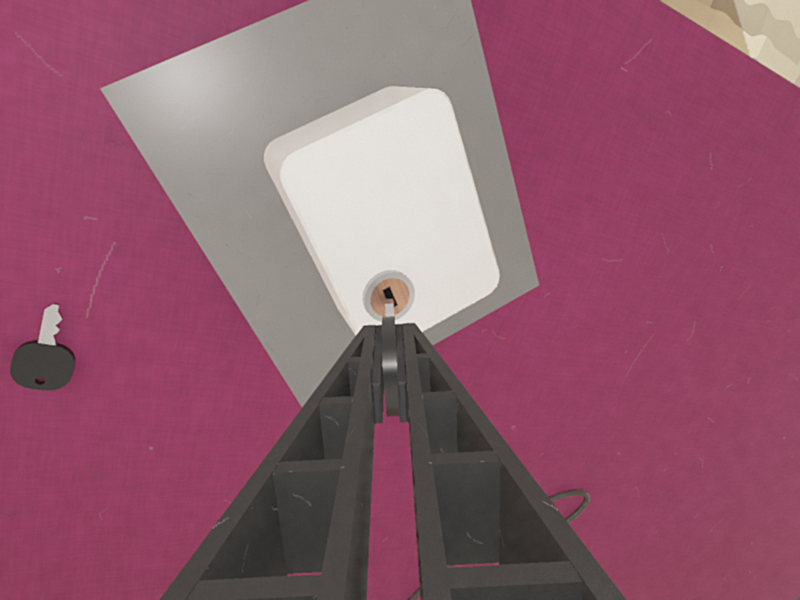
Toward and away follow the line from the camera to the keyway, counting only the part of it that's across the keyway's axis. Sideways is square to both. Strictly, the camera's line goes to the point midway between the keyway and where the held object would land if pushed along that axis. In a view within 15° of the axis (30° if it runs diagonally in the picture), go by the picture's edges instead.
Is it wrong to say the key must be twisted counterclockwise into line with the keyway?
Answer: No
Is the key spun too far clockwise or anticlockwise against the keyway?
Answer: clockwise
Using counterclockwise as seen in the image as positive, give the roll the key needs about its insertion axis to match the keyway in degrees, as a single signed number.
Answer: 17
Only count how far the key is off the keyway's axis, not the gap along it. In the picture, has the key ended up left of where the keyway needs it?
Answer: Yes
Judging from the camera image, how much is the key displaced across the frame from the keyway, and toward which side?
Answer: 1.1 mm toward the left
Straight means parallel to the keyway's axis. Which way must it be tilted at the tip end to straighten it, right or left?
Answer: left
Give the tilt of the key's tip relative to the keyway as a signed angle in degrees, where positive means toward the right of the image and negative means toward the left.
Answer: +20°
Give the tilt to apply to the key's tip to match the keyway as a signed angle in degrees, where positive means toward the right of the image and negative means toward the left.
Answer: -20°
